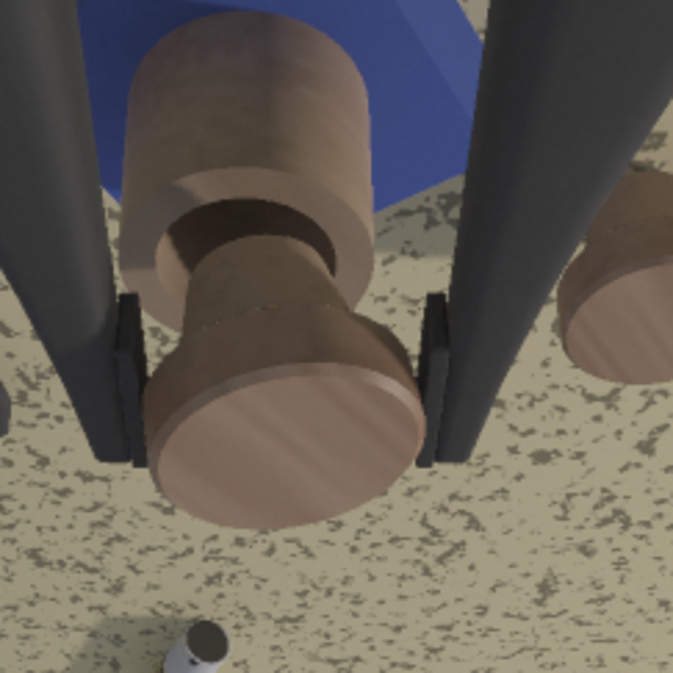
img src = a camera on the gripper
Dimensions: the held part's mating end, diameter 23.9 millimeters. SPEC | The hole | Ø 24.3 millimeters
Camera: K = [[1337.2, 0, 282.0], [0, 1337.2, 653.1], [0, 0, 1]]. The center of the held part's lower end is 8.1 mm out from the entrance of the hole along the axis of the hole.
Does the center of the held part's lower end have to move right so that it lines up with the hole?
No
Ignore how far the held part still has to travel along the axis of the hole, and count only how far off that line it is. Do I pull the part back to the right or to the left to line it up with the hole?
left
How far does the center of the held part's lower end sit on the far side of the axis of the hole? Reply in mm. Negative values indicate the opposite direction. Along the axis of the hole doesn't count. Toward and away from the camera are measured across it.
-5
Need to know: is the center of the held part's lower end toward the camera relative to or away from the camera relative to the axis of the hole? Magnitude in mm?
Toward, 5 mm
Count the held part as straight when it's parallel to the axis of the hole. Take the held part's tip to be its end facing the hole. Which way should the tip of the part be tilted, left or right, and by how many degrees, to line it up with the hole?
Right, 9 degrees
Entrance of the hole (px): (246, 265)
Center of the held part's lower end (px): (257, 286)
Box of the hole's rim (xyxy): [155, 198, 335, 324]
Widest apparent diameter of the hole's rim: 181 px
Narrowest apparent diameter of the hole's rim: 126 px
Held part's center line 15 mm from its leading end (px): (274, 379)
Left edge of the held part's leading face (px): (187, 292)
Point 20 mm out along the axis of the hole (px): (244, 386)
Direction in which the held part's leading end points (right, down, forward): [-0.15, -0.89, 0.43]
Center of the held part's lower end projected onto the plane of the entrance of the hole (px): (257, 237)
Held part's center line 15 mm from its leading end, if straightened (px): (256, 380)
